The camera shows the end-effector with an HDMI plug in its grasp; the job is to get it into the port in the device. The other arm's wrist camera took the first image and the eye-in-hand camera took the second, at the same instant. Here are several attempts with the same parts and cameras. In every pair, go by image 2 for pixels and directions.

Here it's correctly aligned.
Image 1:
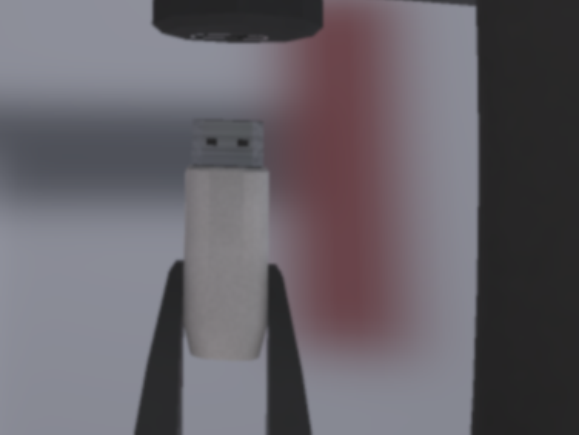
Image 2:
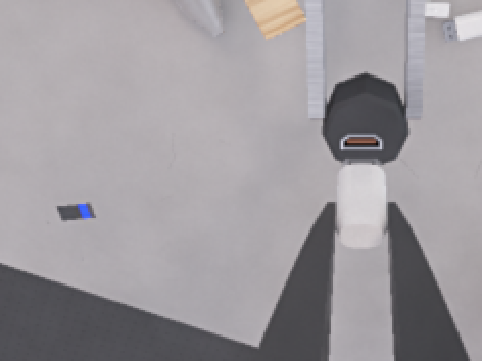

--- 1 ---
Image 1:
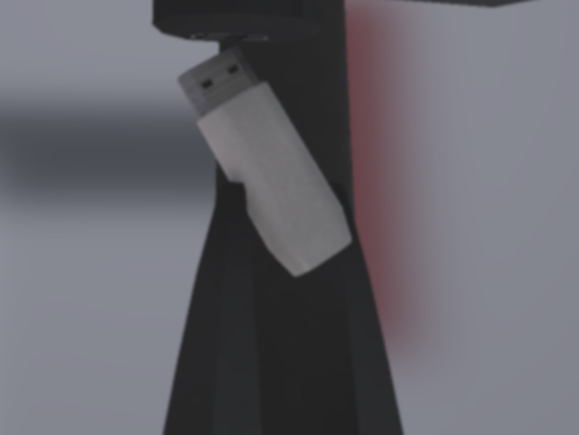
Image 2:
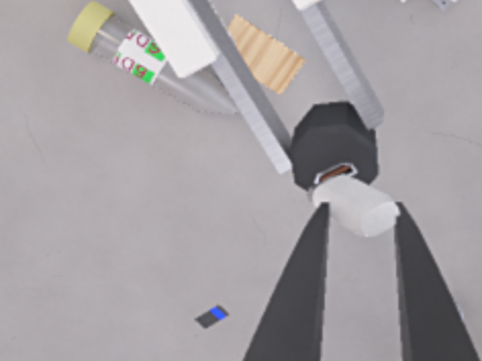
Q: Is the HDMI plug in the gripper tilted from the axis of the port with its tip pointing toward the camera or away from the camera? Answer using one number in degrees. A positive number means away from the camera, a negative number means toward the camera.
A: 20

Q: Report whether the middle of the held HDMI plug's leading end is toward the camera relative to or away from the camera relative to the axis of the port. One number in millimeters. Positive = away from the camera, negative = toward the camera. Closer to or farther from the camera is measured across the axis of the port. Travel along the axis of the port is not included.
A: 2

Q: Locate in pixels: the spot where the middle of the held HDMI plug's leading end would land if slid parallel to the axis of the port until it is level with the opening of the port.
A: [324, 179]

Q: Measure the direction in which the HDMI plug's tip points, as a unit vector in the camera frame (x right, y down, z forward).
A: [-0.45, -0.14, 0.88]

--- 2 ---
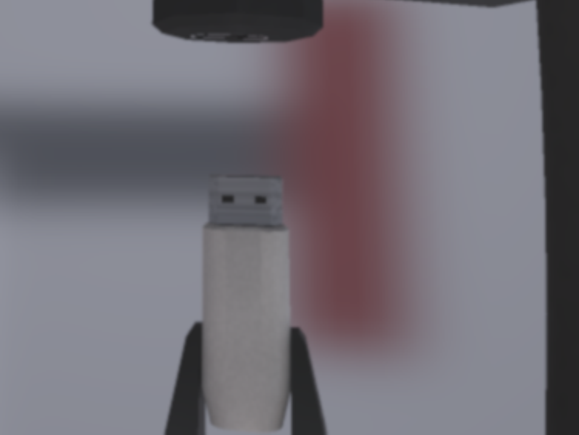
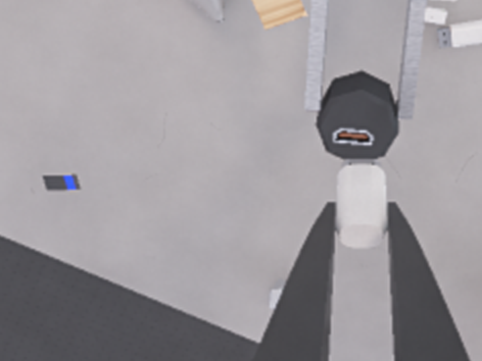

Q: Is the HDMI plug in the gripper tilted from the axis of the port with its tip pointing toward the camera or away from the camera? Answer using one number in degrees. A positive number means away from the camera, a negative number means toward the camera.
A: 0

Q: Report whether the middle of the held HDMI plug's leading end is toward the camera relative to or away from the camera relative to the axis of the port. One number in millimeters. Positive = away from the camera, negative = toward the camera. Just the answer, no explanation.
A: -3

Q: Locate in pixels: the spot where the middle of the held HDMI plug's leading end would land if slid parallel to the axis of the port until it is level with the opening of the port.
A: [362, 129]

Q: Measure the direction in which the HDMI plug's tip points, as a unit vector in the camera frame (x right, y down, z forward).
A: [0.00, -0.45, 0.89]

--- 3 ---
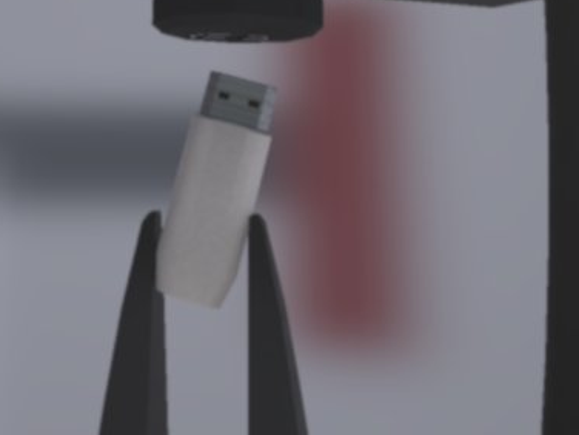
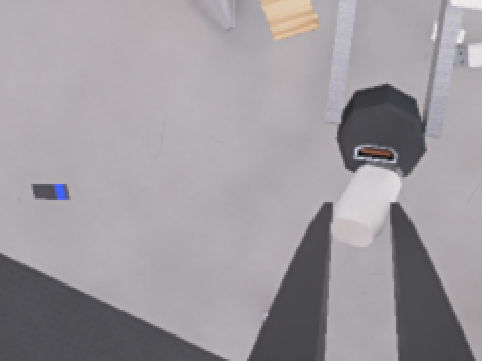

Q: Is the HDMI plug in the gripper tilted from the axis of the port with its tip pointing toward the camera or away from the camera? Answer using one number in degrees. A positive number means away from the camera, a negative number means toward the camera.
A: 2

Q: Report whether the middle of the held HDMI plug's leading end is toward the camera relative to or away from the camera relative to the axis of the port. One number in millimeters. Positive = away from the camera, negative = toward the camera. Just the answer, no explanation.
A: 2

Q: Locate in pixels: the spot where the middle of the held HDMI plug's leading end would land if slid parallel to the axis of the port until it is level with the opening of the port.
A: [384, 158]

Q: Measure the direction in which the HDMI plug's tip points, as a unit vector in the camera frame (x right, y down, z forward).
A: [0.26, -0.38, 0.89]
